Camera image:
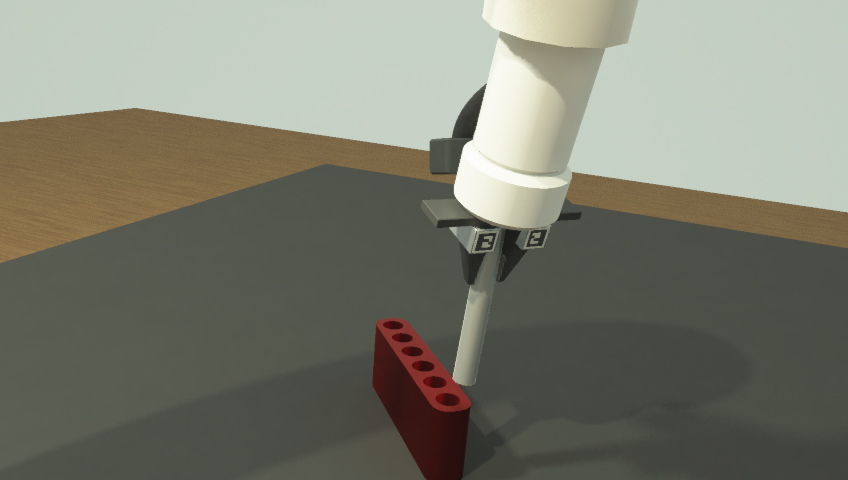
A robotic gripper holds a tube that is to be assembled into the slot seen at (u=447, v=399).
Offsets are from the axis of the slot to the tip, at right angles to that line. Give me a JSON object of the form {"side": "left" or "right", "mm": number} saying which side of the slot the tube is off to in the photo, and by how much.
{"side": "right", "mm": 9.3}
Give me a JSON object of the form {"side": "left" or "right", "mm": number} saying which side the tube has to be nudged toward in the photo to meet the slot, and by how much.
{"side": "left", "mm": 9.3}
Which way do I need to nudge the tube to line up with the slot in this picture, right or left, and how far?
Left, 9.3 mm
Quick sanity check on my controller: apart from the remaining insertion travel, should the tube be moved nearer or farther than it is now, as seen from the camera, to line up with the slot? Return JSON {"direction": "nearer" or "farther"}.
{"direction": "nearer"}
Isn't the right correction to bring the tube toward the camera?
Yes
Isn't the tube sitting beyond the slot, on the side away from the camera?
Yes
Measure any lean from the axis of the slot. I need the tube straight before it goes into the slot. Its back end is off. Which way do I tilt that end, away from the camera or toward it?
Toward the camera.
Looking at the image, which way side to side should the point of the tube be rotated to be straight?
Right
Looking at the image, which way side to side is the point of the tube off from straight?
Left
